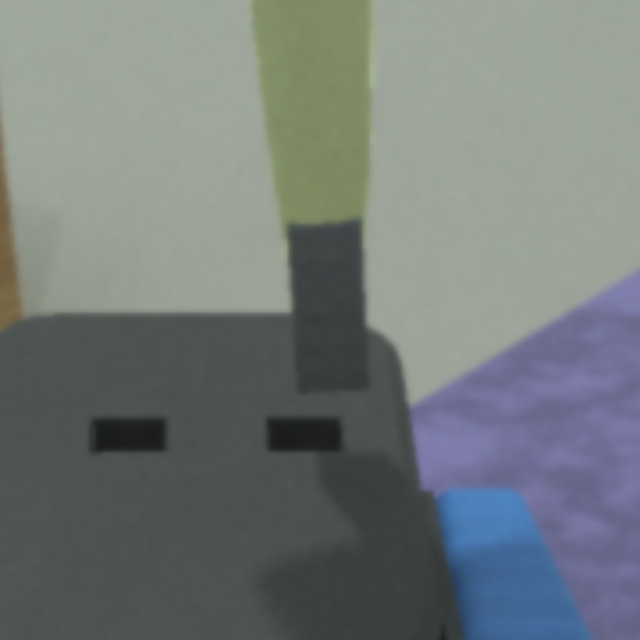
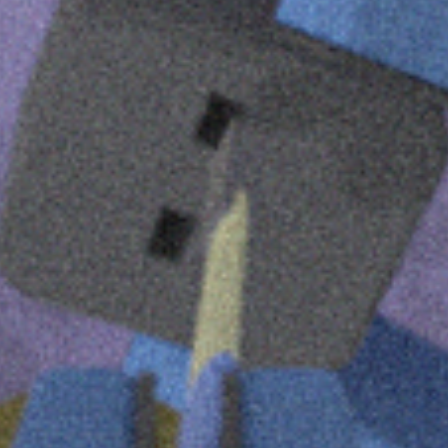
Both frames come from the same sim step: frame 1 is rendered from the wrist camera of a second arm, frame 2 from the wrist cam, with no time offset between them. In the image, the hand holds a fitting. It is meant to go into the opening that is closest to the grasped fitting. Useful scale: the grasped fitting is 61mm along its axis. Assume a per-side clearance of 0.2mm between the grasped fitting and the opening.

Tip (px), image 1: [332, 379]
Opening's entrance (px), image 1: [304, 433]
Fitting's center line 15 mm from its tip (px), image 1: [321, 176]
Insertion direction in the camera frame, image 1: [0.00, 0.83, 0.55]
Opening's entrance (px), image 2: [219, 123]
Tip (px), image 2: [238, 146]
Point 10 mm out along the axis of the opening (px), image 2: [220, 185]
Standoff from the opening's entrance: 5.6 mm
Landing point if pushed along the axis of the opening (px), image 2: [237, 113]
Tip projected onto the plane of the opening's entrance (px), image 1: [328, 444]
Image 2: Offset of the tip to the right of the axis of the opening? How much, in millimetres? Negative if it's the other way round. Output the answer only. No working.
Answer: 1.5
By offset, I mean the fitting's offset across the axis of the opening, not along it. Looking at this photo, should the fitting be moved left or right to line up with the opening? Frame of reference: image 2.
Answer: It should be moved left.
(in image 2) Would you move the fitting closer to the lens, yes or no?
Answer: No
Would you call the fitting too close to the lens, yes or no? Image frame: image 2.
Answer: Yes
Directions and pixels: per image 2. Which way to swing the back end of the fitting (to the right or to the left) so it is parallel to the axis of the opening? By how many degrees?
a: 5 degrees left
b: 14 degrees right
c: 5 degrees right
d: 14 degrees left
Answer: c
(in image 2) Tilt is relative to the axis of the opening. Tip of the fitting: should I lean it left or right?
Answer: Left.
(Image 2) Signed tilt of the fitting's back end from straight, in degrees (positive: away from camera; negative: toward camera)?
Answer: +3°
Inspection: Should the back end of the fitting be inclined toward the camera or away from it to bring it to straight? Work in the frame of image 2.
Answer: The back end should be inclined 3° toward the camera.
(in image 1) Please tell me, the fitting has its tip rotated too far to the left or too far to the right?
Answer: Too far to the right.
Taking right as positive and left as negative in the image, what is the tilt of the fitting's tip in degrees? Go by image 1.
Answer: 5°
